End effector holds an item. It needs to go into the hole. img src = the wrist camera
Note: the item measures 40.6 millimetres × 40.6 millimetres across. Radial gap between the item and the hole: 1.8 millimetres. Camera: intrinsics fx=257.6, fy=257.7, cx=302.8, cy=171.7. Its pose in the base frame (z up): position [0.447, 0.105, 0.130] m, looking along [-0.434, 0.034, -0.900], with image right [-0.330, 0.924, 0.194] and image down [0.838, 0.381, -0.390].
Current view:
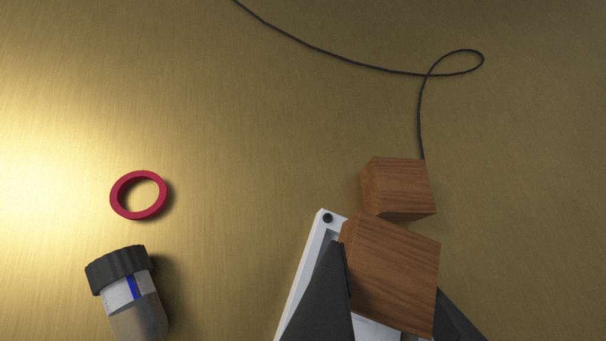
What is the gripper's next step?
It's lined up and straight, so push it straight in.
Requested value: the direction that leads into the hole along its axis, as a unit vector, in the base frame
[0.00, 0.00, -1.00]
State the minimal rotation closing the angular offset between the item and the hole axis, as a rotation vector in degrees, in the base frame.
[0, 0, 0]
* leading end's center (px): (368,273)
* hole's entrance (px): (349,274)
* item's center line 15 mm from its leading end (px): (381,271)
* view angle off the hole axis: 21°
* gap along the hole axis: 27 mm
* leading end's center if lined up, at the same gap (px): (367,272)
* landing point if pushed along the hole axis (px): (349,274)
